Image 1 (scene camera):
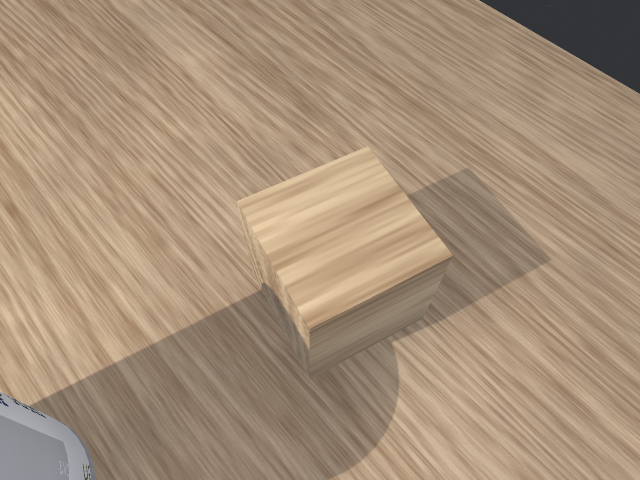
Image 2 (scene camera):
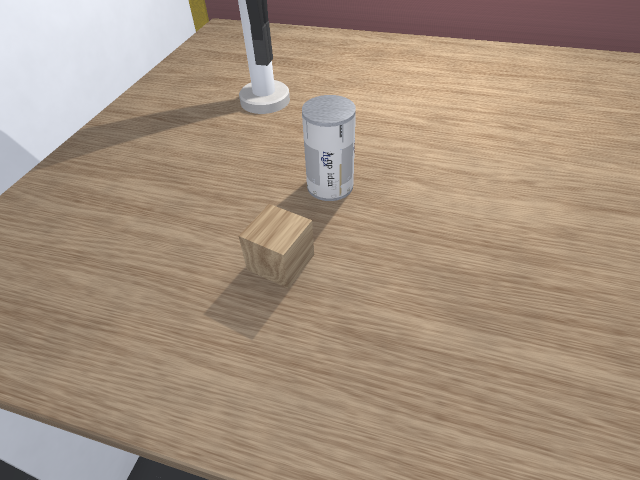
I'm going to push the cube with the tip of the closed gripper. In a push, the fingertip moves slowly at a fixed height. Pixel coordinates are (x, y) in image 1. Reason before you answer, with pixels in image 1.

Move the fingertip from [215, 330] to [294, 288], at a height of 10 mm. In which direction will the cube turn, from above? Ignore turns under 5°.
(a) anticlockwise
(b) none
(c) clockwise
Center of mass: [338, 265]
Looking along the push, its line passes 8 mm left of the center of mass.
Pushing on the left turns it clockwise.
Answer: c
